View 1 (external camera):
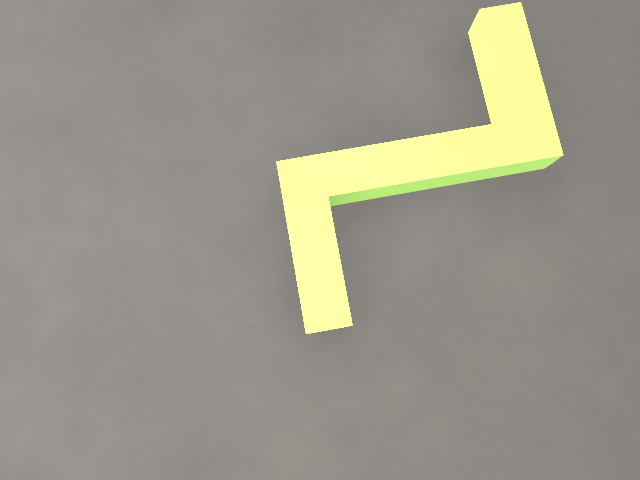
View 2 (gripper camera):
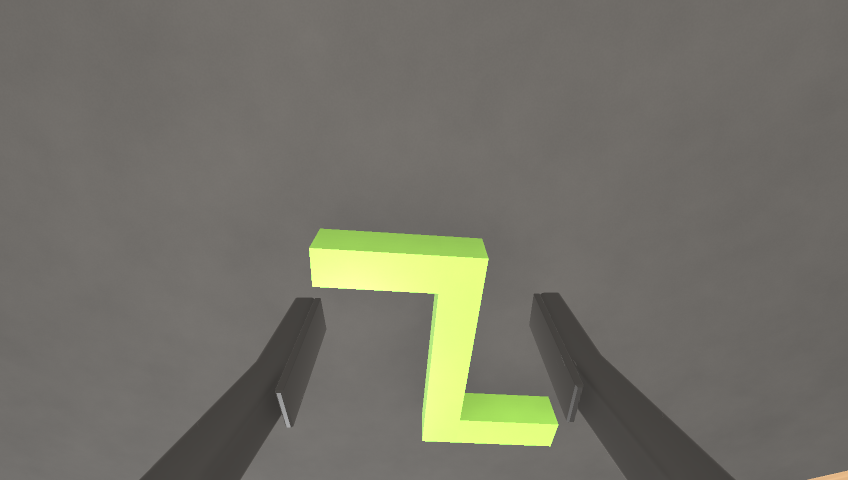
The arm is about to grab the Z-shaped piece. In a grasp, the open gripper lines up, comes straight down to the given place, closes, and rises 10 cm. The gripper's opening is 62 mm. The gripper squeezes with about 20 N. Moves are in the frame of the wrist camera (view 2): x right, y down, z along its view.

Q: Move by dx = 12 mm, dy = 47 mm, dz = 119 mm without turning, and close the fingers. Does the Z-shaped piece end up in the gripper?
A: Yes

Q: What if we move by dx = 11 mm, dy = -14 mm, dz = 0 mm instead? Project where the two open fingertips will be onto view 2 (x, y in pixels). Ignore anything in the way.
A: (360, 266) and (567, 261)

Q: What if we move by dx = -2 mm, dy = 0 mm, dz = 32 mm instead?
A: (341, 296) and (501, 293)

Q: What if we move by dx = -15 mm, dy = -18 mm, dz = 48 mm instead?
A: (320, 248) and (464, 245)
